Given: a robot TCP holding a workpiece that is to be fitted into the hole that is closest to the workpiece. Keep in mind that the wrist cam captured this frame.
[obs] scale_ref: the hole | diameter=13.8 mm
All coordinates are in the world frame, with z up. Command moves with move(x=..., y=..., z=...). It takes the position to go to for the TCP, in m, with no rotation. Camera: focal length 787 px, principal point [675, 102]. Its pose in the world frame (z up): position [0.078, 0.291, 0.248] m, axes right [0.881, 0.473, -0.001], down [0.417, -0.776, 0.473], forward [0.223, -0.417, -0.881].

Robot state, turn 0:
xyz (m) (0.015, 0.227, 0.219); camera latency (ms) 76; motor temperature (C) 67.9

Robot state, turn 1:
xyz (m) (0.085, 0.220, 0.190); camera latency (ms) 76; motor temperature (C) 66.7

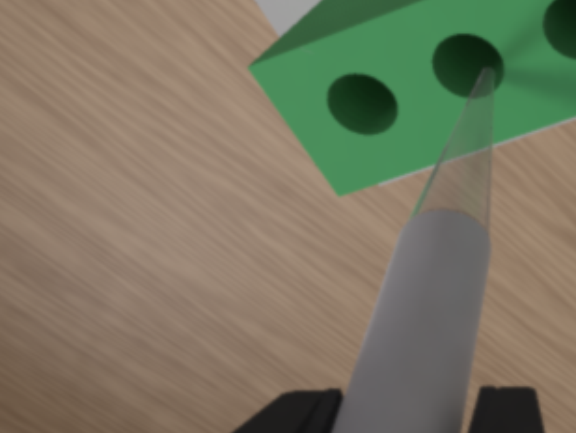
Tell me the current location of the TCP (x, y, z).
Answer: (0.085, 0.220, 0.190)
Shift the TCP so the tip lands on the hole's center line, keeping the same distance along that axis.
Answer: move(x=0.081, y=0.219, z=0.190)
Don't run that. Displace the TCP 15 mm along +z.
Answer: move(x=0.085, y=0.220, z=0.205)
